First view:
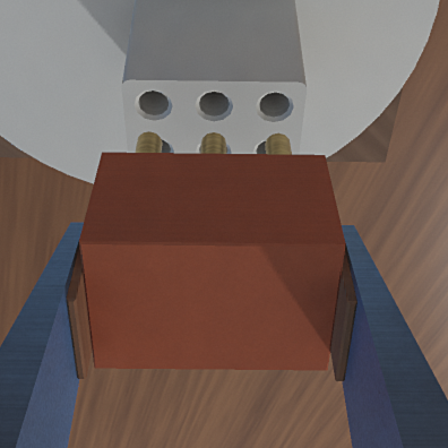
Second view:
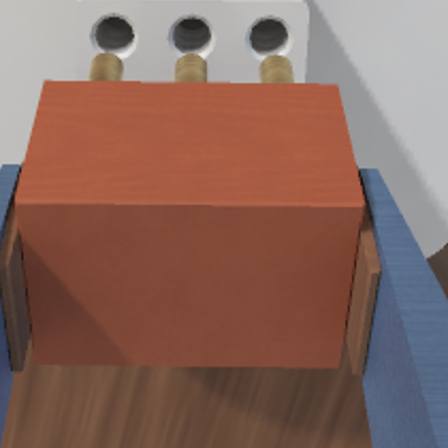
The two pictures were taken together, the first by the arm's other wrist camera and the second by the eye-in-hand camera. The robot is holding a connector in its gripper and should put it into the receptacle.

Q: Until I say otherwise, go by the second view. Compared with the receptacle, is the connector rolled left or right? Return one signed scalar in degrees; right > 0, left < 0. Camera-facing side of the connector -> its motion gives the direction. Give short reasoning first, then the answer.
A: Across its leading end, its midline runs from (97, 103) to (284, 105)
Matched to the receptacle, that would run from (97, 103) to (284, 105)
So it's rolled about 0°
Answer: 0
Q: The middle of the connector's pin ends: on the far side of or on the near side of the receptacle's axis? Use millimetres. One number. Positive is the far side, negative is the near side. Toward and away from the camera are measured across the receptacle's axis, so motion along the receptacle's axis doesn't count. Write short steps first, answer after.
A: The second view: leading end at (191, 104), receptacle at (191, 74)
The first view: leading end at (213, 171), receptacle at (213, 130)
Let g be the gap along the axis, d the offset away from the second view's camera, and s the offset to the right in the second view
s ≈ 0.0 mm
In the second view it looks 4.3 mm out along the axis: 0.32 g + 0.95 d = 4.3
In the first view it looks 7.8 mm out along the axis: 0.63 g - 0.78 d = 7.8
Solving: g = 12.7 mm, d = 0.3 mm
Answer: 0.3
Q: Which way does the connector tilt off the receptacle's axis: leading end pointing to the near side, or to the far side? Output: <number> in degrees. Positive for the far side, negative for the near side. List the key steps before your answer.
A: If it were straight, the connector would be seen about 20° from end-on
It's seen about 31° from end-on
Its back end leans 31 - 20 = 11° to the far side, so its leading end points to the near side
Answer: -11
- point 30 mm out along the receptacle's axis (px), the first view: (212, 238)
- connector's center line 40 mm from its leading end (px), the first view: (211, 310)
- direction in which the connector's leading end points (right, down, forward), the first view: [0.00, -0.59, 0.81]
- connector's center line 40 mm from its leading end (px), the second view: (188, 289)
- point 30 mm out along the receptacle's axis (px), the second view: (190, 149)
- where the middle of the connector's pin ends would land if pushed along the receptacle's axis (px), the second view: (191, 76)
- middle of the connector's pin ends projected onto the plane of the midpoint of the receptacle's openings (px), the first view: (213, 129)
